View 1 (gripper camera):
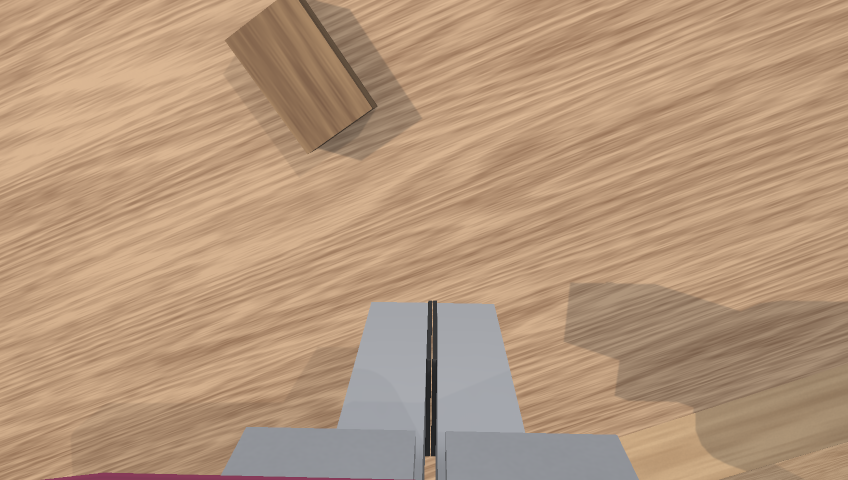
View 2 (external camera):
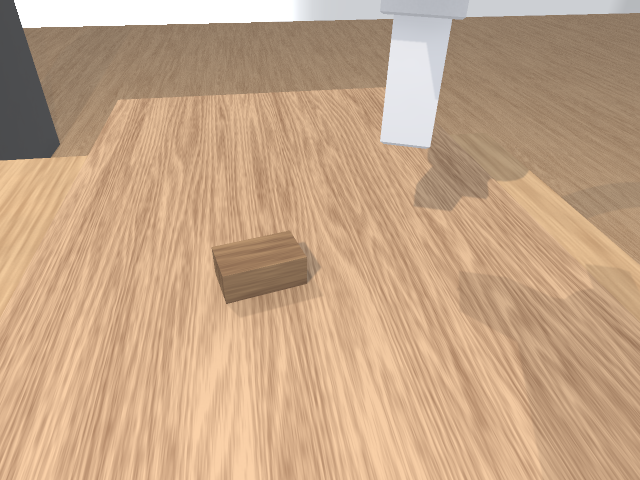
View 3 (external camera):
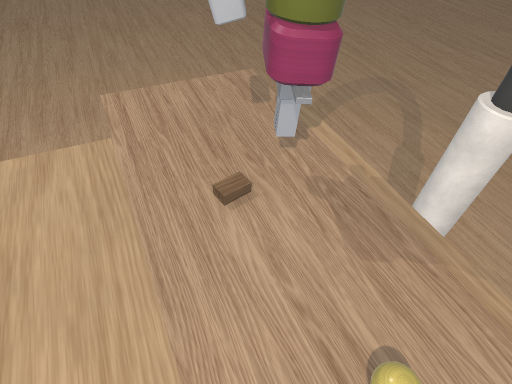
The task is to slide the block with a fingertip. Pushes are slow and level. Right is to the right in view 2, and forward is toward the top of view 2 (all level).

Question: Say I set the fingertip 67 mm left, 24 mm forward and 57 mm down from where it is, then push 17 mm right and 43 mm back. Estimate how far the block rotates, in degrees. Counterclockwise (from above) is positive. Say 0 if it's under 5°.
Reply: -52
